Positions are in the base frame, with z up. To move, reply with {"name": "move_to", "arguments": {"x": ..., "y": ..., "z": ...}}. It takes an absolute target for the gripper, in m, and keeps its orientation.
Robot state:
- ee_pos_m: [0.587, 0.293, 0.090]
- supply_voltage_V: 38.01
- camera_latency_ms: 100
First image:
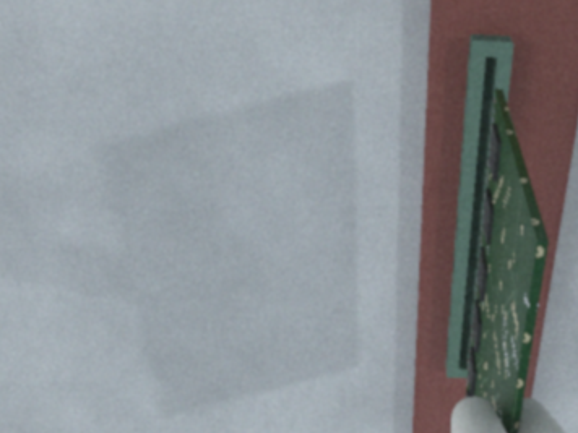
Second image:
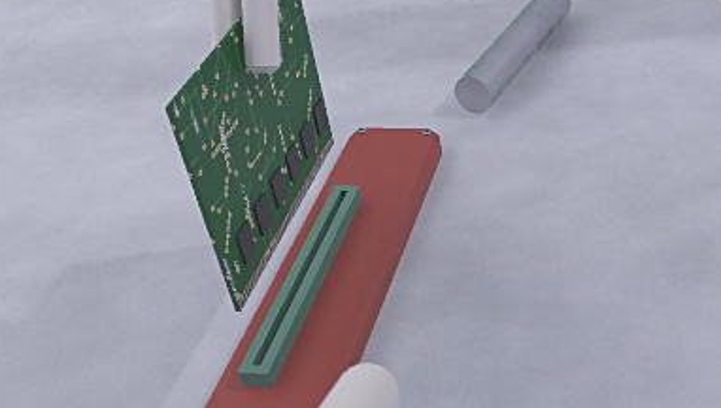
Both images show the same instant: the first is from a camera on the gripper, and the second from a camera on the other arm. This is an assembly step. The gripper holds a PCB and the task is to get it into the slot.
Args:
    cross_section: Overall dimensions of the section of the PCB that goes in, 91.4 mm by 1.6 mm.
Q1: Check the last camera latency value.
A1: 100 ms

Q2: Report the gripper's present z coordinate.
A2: 0.090 m

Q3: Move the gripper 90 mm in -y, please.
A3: {"name": "move_to", "arguments": {"x": 0.587, "y": 0.203, "z": 0.090}}

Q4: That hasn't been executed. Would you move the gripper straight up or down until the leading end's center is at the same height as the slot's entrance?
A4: {"name": "move_to", "arguments": {"x": 0.587, "y": 0.293, "z": 0.069}}
